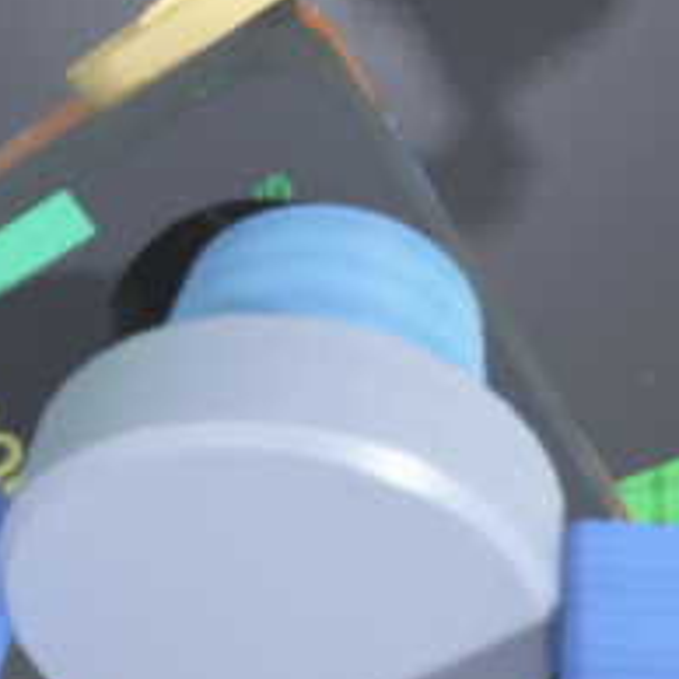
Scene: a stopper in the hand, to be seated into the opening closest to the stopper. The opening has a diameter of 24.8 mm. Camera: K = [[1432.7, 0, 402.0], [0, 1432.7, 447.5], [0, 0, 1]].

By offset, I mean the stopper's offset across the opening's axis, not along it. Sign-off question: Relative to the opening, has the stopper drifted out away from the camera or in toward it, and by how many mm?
In toward the camera, 3.9 mm
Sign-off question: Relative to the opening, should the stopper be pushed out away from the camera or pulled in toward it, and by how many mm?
Out away from the camera, 3.9 mm
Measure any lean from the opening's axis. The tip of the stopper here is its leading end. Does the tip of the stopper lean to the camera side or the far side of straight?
It leans to the camera side, by 18.6°.
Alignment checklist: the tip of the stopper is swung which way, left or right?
right
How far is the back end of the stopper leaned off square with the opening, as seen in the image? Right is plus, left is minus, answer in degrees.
-11.6°
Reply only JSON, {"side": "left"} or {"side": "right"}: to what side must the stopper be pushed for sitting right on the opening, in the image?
{"side": "left"}
